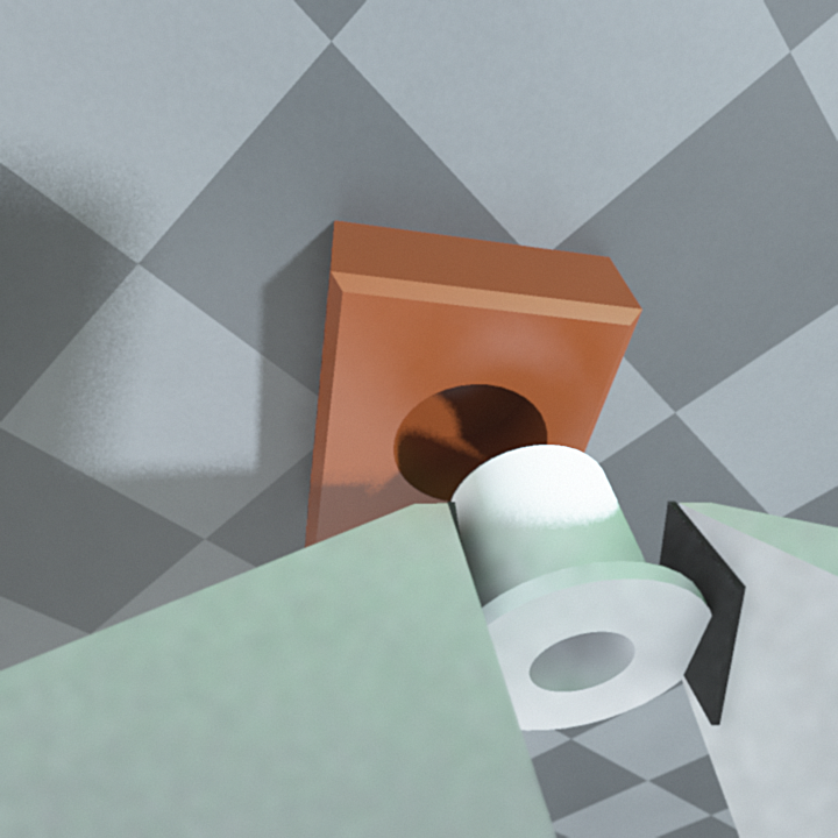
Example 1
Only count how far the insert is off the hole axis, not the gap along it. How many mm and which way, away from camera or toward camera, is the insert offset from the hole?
3.6 mm away from the camera.

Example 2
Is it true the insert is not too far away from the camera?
No

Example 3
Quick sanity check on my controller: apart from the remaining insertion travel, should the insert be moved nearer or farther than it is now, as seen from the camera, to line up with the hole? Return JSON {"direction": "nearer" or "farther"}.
{"direction": "nearer"}

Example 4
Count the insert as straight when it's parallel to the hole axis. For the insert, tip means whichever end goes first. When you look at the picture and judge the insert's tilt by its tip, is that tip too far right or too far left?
The tip is too far left.

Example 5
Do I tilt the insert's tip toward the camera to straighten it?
No.

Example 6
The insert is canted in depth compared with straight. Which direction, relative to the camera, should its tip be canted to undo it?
Away from the camera

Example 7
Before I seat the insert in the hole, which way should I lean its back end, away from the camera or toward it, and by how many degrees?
Toward the camera, by 2.5 degrees.

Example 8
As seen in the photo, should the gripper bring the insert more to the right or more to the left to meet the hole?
It should bring it more to the left.
